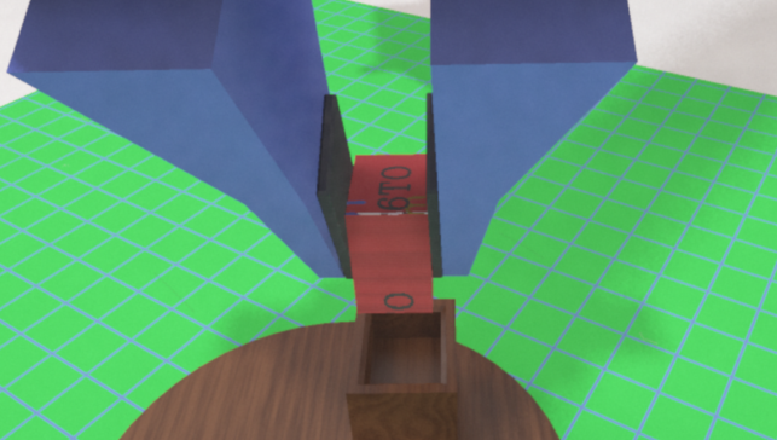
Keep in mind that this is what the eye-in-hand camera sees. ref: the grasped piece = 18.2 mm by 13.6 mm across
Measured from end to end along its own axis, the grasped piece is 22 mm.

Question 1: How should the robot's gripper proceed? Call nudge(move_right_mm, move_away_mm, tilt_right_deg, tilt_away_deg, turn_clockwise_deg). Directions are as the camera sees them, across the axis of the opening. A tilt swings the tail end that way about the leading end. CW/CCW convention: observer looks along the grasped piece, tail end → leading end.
nudge(0.4, 0.5, 0, 0, 0)
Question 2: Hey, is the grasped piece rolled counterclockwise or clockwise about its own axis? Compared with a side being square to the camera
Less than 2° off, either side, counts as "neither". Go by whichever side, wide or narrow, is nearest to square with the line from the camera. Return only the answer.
Clockwise
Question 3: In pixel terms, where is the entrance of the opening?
x=404, y=342
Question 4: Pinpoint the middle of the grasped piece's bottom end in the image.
x=397, y=279
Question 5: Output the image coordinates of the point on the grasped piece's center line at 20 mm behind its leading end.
x=390, y=192
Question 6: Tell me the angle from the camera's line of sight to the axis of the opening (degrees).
43°
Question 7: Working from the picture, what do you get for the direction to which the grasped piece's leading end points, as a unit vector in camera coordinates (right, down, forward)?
[0.02, 0.79, 0.61]
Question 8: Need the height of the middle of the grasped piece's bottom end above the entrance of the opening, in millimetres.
18.0 mm
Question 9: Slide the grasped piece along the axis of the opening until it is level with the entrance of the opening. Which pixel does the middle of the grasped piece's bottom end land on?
x=402, y=344
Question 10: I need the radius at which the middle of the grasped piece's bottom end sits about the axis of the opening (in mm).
0.7 mm
